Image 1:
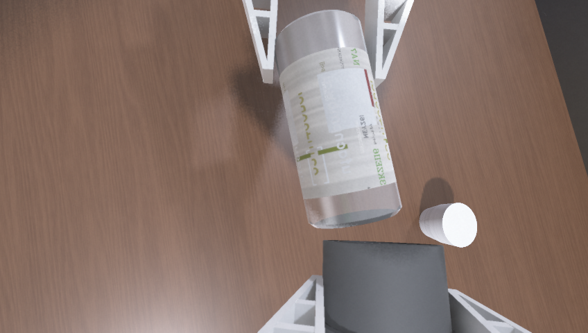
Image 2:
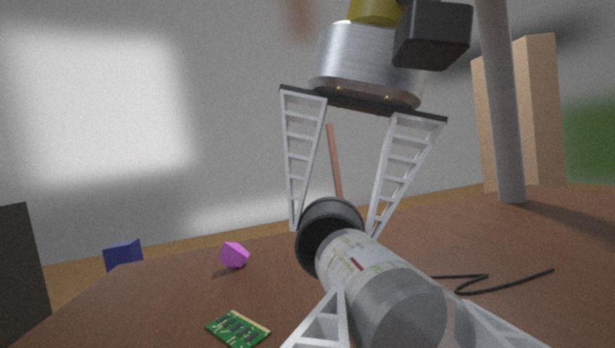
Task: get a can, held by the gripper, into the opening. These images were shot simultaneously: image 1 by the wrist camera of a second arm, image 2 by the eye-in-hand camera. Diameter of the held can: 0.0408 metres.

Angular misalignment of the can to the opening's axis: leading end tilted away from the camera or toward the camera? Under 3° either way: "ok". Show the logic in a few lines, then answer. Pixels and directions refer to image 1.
If it were straight, the can would be seen about 94° from end-on
It's seen about 81° from end-on
Its back end leans 94 - 81 = 13° toward the camera, so its leading end points away from the camera
Answer: away
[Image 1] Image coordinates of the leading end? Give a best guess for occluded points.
[354, 217]
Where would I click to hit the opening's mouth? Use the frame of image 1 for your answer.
[379, 242]
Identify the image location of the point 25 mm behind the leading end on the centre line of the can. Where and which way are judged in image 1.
[342, 162]
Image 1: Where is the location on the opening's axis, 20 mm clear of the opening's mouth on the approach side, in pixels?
[377, 195]
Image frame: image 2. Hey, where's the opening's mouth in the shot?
[330, 249]
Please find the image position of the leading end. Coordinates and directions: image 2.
[346, 260]
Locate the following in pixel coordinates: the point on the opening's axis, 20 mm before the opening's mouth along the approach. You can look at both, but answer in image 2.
[330, 264]
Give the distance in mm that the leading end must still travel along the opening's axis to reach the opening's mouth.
10.0 mm
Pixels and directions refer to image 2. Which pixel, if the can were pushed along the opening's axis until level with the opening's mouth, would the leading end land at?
[345, 252]
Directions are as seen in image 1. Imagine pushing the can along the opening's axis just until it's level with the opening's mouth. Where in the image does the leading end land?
[354, 241]
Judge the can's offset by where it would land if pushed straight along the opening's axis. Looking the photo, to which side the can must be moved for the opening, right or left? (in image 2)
Left
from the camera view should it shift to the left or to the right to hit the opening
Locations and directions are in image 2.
to the left
